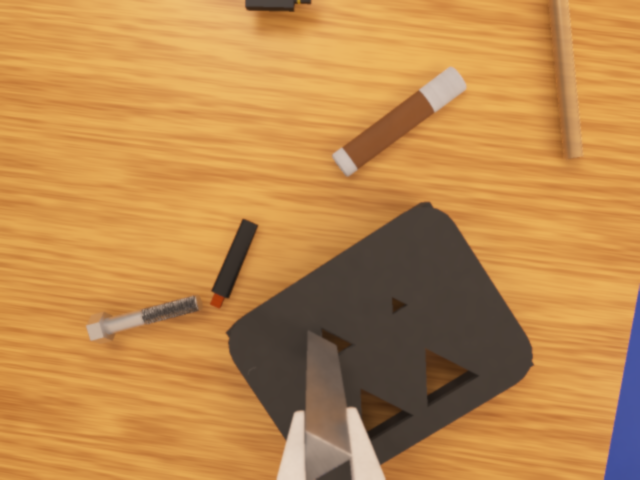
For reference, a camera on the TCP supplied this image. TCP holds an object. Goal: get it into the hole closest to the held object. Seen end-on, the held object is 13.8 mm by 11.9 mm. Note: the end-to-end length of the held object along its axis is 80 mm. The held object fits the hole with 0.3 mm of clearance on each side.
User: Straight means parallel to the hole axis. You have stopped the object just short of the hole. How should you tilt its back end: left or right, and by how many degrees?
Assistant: Left, 4°

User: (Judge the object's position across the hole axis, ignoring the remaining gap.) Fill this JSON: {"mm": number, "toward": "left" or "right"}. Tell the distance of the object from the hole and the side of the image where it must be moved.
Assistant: {"mm": 6.3, "toward": "right"}
